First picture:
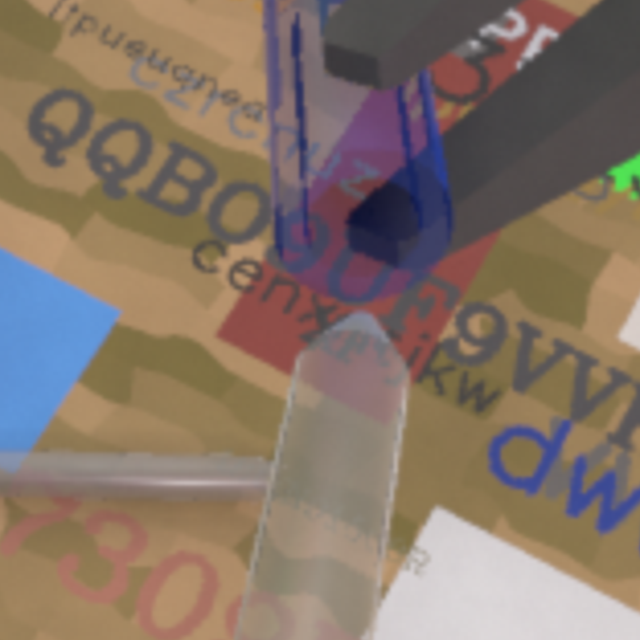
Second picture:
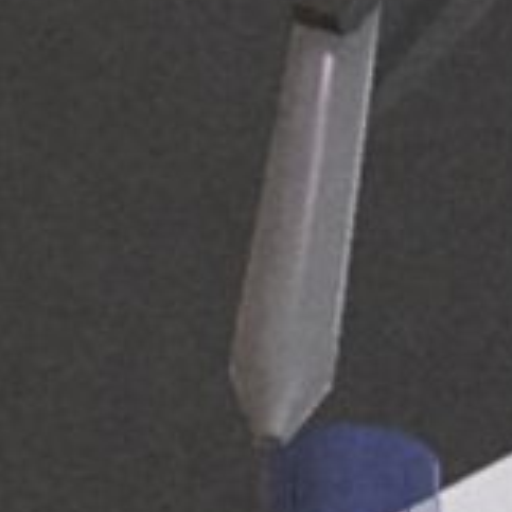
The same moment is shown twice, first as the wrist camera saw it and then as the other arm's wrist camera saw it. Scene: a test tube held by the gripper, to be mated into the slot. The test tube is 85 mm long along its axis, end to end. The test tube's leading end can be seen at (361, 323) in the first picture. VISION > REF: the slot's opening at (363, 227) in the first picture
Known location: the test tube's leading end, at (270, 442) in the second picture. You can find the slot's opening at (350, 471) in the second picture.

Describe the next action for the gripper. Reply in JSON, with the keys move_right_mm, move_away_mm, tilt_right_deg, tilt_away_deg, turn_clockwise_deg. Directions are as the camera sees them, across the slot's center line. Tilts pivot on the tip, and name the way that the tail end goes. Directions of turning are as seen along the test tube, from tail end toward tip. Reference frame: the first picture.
{"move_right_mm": 1.1, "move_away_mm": -8.3, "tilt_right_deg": 9, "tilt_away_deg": 5, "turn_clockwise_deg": 0}
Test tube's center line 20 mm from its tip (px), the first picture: (340, 440)
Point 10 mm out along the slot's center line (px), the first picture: (369, 287)
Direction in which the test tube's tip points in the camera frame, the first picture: [0.15, -0.67, 0.73]
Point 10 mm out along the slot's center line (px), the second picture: (350, 388)
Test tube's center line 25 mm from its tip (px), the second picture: (296, 274)
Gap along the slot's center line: 4.2 mm
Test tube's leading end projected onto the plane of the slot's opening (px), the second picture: (268, 478)
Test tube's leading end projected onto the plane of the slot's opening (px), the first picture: (359, 298)

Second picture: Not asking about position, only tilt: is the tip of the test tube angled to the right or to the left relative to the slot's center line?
Left

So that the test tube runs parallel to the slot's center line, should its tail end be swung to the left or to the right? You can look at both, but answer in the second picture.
Left
